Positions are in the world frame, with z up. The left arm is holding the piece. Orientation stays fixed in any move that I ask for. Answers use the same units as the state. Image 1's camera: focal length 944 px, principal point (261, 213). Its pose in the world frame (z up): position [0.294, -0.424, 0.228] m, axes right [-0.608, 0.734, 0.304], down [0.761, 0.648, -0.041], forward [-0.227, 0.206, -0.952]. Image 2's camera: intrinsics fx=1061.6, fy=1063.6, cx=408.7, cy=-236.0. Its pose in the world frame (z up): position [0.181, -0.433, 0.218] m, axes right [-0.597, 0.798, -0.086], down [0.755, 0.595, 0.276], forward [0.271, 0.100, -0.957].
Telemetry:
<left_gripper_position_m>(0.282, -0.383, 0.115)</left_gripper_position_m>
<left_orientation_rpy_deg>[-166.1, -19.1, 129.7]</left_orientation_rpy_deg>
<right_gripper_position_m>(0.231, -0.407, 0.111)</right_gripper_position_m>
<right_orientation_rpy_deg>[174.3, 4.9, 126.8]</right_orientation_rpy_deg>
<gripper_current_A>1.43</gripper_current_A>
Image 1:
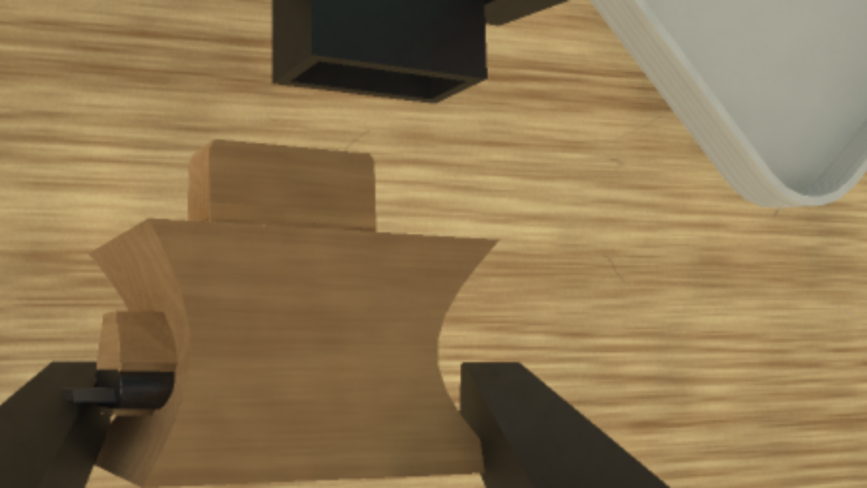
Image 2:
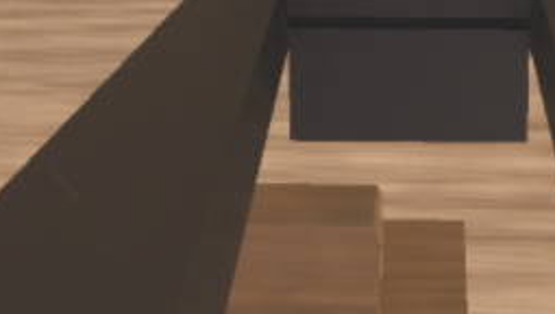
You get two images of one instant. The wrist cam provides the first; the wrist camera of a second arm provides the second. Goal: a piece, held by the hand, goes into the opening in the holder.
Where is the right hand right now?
(0.231, -0.407, 0.111)
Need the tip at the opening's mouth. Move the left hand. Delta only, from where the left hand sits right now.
(-0.017, 0.005, -0.002)
